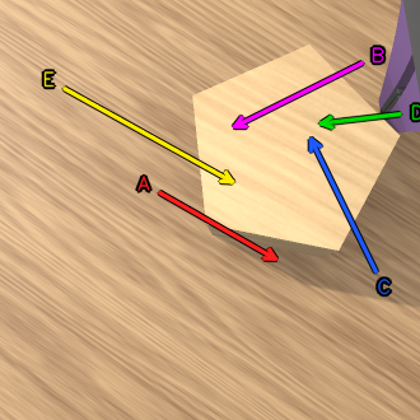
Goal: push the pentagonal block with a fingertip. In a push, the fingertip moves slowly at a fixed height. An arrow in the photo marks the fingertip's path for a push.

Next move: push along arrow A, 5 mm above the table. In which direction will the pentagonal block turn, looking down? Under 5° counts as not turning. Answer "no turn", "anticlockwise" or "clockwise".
anticlockwise
